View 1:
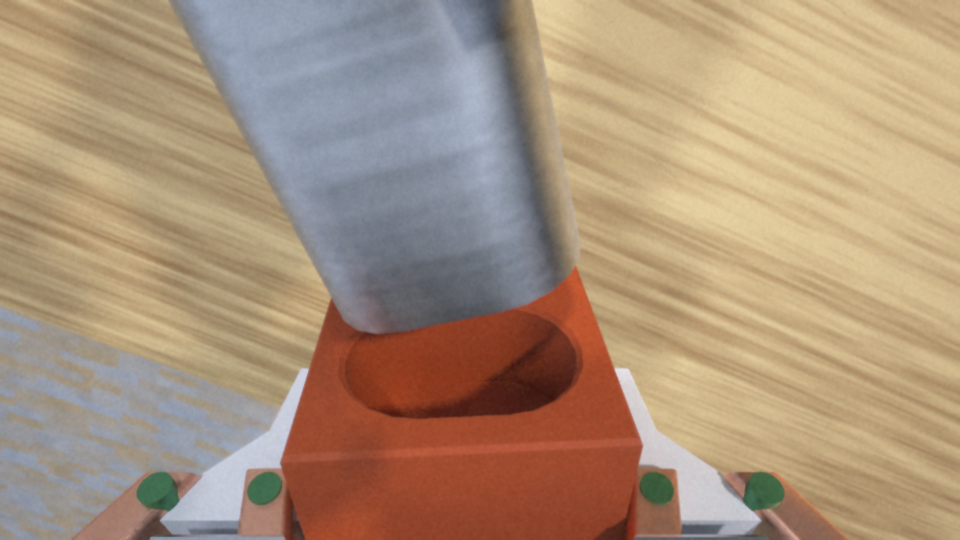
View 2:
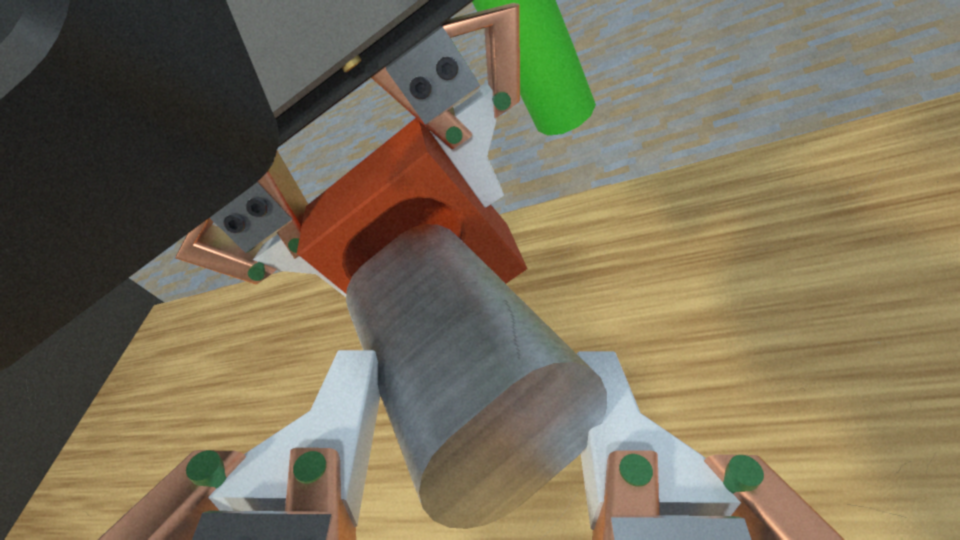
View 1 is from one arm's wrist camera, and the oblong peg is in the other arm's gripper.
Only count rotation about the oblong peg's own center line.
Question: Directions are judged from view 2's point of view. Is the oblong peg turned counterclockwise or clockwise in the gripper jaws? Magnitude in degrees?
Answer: Counterclockwise, 33°
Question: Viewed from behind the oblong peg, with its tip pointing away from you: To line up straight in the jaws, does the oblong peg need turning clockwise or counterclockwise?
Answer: Clockwise
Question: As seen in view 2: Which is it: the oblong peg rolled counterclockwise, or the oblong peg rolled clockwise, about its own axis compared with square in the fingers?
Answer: Counterclockwise
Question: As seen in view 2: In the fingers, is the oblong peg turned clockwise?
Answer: No
